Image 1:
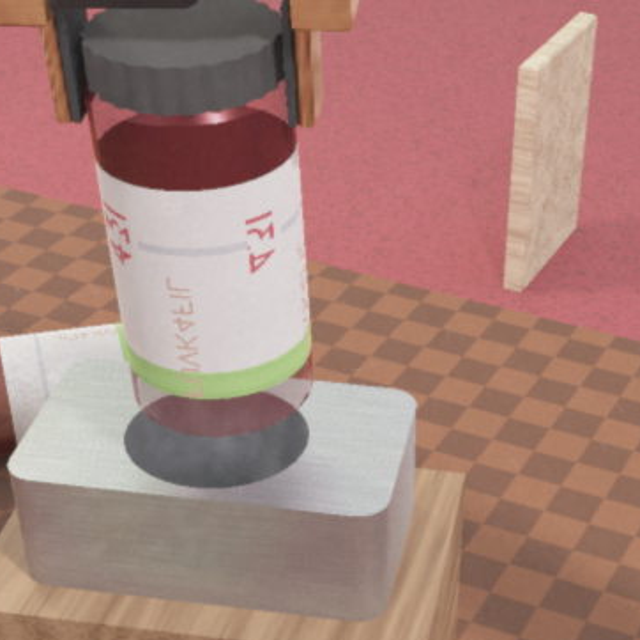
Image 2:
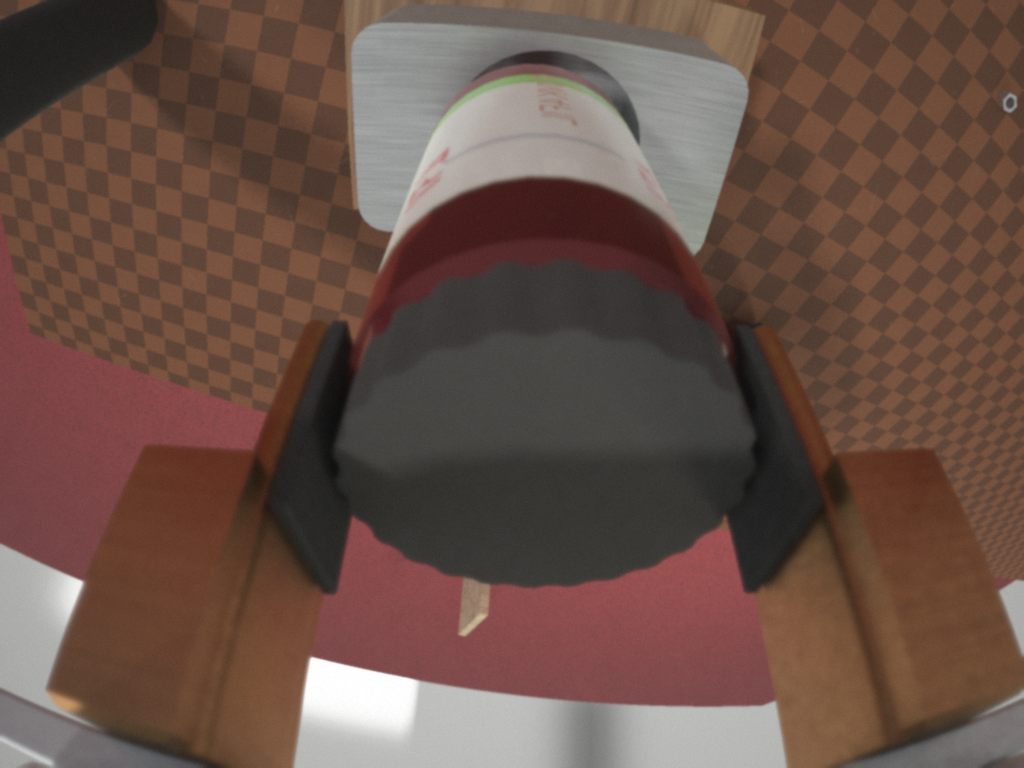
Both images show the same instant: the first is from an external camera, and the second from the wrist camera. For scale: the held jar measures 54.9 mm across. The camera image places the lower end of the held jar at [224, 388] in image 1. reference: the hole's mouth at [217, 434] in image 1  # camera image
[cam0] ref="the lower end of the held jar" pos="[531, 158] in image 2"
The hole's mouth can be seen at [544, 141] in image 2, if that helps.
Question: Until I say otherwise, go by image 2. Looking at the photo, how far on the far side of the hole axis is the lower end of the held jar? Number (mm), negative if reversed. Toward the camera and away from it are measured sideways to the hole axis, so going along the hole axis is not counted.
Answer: -2.1
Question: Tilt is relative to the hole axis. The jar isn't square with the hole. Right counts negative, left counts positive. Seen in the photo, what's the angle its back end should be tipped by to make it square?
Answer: 2°
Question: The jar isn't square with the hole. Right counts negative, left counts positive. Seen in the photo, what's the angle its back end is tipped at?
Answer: -2°
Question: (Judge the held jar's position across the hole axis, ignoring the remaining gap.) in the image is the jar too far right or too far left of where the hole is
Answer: too far left
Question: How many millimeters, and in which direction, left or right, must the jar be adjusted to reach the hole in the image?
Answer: 3.8 mm, right
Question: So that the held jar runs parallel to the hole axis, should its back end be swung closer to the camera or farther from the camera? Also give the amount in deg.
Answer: Farther, 2°
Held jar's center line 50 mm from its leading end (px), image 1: [207, 239]
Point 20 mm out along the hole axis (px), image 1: [213, 380]
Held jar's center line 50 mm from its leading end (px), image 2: [536, 246]
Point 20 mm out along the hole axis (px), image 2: [545, 167]
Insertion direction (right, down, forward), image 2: [0.04, -0.72, 0.70]
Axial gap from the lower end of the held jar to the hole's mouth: 18.5 mm
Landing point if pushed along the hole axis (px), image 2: [532, 135]
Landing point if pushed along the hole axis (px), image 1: [228, 439]
